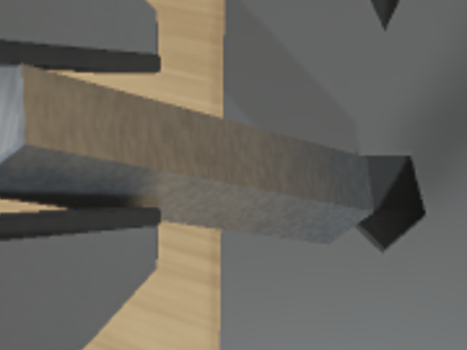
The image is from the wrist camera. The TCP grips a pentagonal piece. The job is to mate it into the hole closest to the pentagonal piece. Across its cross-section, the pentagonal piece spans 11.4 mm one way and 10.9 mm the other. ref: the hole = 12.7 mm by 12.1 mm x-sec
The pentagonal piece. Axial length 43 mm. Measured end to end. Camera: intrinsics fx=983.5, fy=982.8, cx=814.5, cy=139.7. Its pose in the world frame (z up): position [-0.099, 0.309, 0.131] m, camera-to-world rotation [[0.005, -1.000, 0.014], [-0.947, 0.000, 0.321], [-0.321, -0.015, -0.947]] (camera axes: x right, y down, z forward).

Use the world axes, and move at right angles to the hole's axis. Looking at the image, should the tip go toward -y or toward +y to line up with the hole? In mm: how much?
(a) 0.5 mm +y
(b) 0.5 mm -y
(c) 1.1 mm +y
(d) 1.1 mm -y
d

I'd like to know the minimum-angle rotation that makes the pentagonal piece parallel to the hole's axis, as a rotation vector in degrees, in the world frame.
[-4, -11, 0]

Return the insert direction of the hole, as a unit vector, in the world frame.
[0.00, 0.00, -1.00]

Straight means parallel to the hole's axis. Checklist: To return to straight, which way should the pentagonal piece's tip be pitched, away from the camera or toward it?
The tip should be pitched 5° toward the camera.

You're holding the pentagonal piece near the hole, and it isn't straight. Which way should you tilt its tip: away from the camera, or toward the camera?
toward

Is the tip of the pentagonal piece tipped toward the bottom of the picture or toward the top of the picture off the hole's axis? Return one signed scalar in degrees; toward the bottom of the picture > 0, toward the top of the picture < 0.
+10

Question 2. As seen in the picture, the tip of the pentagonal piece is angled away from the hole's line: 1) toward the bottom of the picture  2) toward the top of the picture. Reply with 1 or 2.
1

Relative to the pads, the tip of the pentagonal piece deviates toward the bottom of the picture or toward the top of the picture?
down

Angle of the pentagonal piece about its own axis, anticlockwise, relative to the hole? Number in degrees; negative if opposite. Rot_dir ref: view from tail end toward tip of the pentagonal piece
0

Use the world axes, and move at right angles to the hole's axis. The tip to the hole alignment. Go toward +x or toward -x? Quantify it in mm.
0.4 mm -x
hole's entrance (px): [383, 197]
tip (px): [337, 196]
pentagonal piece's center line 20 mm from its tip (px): [202, 167]
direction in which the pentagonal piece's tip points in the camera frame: [0.24, 0.20, 0.95]
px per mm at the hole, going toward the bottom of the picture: 7.8
